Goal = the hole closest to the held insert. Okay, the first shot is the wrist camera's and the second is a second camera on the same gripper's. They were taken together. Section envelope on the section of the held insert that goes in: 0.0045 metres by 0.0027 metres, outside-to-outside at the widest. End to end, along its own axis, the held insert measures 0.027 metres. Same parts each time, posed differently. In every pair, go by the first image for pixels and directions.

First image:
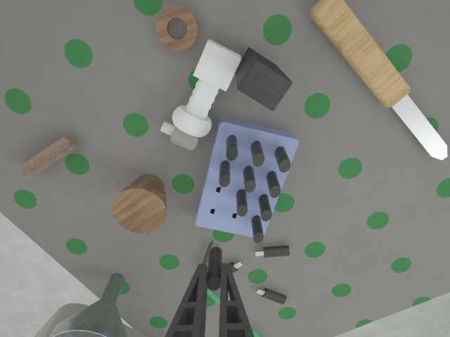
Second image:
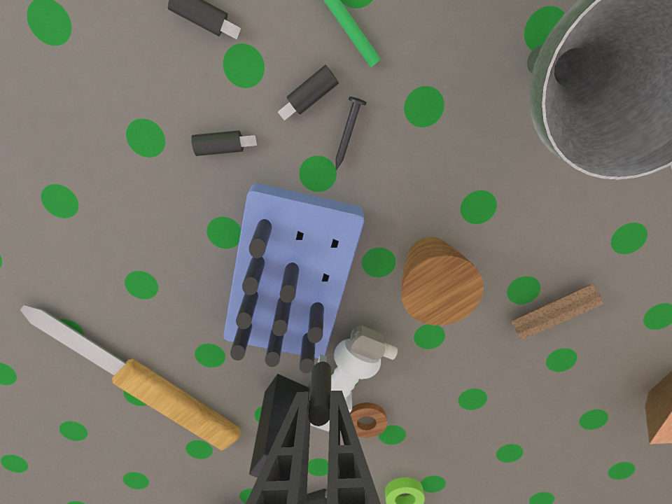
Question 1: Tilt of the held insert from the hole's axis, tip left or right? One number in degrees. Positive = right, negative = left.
0
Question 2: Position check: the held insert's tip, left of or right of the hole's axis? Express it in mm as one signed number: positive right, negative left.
0.0
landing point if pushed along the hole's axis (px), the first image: (218, 189)

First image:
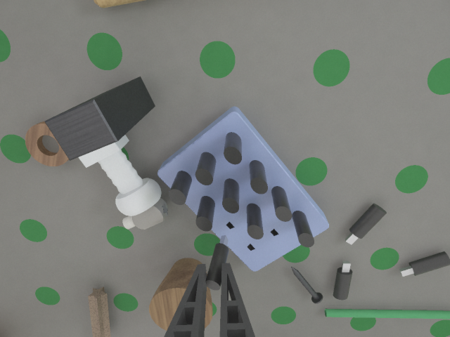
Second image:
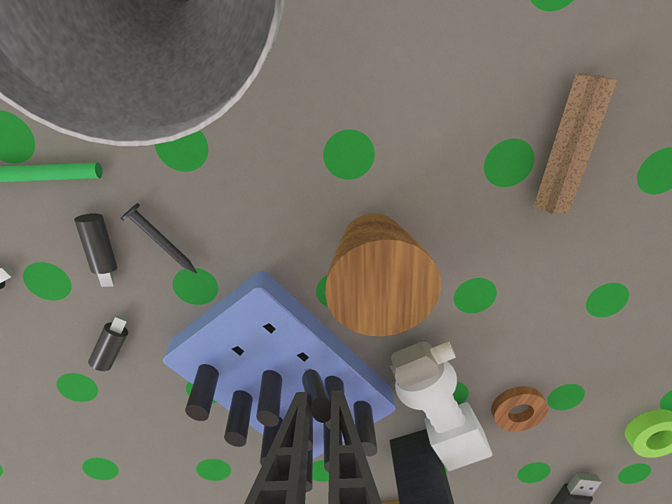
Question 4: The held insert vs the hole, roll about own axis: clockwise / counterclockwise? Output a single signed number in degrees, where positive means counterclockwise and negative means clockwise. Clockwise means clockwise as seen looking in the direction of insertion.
-23
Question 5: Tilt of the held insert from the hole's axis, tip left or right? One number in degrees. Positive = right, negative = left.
+9
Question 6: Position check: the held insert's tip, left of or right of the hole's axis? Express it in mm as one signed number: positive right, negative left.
-2.4
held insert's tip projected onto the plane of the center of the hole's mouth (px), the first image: (225, 226)

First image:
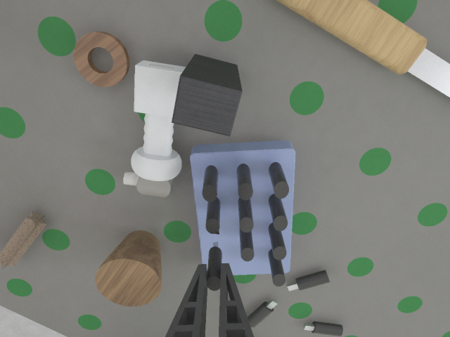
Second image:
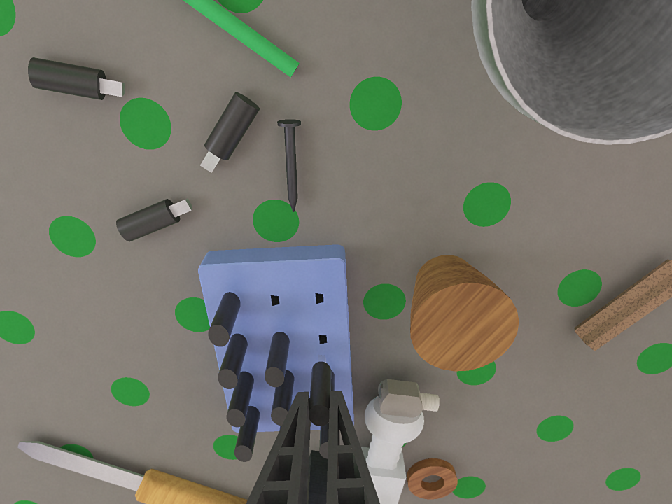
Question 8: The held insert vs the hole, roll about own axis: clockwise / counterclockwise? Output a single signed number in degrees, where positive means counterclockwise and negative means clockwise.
0
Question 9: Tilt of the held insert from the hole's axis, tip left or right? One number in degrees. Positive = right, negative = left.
0
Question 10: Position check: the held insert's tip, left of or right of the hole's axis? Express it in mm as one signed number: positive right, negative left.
0.0
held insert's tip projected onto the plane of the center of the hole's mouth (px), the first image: (216, 231)
